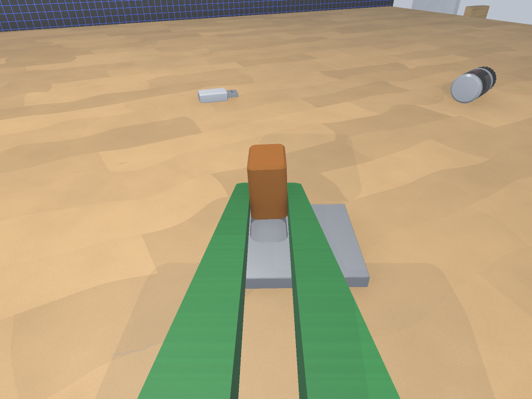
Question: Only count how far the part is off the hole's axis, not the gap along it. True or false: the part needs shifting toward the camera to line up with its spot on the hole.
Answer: False
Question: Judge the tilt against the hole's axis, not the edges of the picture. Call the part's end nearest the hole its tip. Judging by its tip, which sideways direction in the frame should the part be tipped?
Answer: Left
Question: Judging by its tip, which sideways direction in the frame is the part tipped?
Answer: Right
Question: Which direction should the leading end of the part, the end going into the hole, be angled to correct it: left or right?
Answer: left
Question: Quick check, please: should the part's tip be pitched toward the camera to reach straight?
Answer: No
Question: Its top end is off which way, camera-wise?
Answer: Away from the camera.
